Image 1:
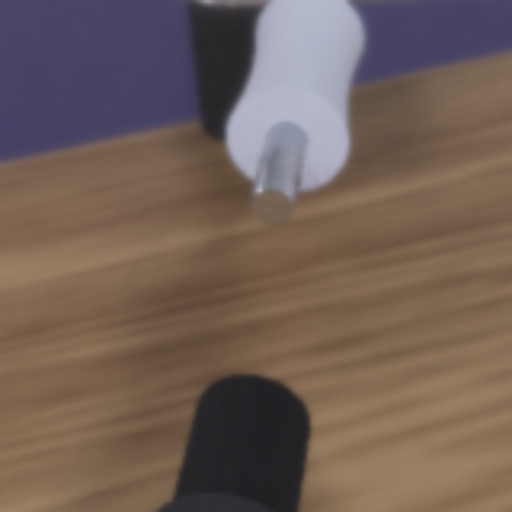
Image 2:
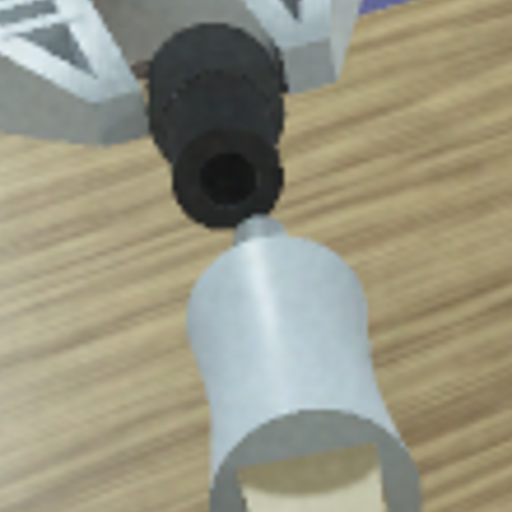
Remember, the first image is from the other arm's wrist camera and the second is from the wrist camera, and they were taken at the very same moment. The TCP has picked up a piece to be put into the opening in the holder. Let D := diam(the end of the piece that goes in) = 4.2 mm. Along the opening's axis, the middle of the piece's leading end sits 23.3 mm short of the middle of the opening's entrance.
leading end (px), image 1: [272, 207]
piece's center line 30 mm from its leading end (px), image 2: [305, 454]
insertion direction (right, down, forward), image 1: [-0.21, 0.47, -0.86]
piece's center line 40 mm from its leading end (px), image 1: [313, 18]
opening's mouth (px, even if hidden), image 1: [253, 419]
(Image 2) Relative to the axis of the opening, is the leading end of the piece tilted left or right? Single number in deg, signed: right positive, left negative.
0
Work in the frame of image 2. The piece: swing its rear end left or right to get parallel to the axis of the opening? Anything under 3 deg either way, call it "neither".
neither
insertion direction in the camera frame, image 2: [-0.04, -0.31, 0.95]
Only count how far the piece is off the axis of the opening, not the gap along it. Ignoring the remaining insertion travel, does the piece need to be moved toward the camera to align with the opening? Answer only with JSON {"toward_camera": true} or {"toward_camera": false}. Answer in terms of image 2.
{"toward_camera": false}
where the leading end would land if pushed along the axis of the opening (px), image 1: [235, 370]
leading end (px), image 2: [260, 241]
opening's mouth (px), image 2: [227, 179]
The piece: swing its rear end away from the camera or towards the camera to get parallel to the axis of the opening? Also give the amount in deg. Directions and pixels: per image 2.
0 deg
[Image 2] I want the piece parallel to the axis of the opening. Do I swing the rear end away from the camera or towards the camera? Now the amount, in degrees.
0 deg
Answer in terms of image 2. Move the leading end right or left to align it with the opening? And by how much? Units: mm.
left, 2 mm
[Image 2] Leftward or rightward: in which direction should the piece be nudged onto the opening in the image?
Leftward
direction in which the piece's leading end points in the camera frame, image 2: [-0.05, -0.32, 0.95]
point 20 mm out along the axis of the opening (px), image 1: [282, 273]
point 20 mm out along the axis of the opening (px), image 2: [245, 284]
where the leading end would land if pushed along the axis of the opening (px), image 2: [237, 123]
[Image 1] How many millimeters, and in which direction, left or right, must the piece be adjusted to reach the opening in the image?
2 mm, right
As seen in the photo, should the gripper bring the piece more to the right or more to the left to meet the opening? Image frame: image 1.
It should bring it more to the right.
